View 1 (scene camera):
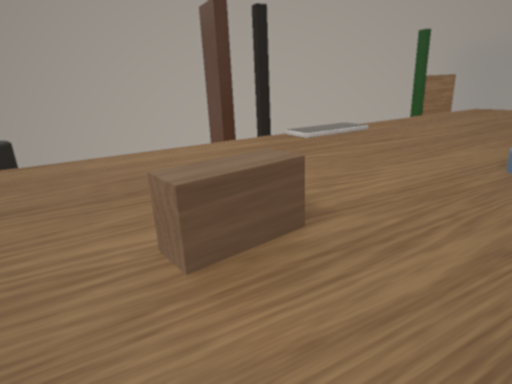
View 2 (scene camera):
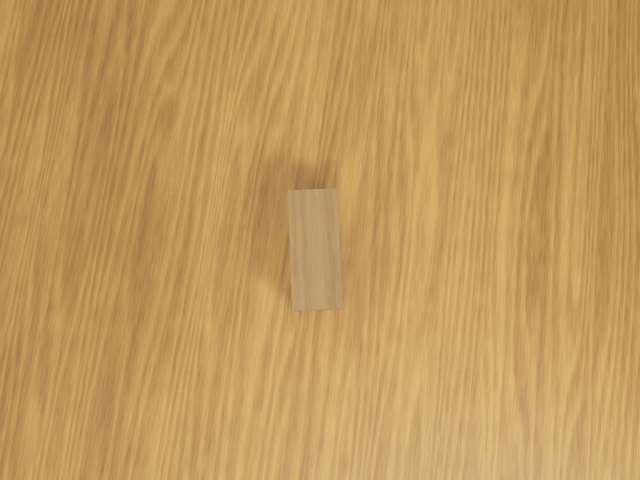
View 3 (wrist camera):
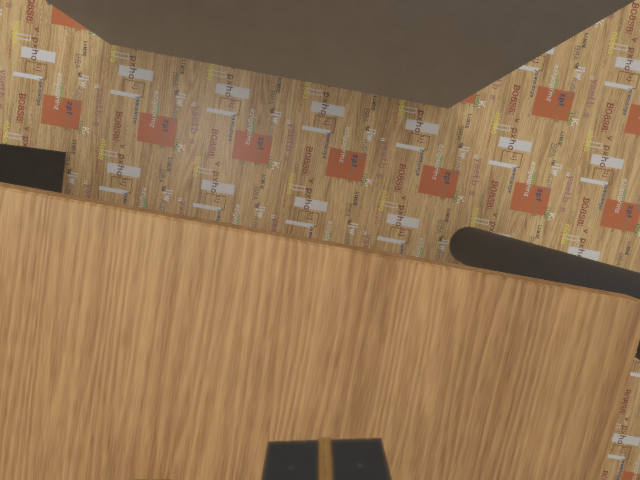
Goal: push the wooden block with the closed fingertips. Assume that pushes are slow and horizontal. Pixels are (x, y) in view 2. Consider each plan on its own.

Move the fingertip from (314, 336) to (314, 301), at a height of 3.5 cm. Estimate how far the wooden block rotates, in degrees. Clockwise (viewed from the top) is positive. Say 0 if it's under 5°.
0

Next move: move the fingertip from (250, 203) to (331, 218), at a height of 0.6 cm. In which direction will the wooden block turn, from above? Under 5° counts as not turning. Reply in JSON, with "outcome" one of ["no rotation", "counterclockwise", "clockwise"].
{"outcome": "clockwise"}

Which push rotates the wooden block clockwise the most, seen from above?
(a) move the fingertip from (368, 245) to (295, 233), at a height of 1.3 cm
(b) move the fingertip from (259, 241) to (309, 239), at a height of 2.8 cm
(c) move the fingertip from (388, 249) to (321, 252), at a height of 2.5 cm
(b)
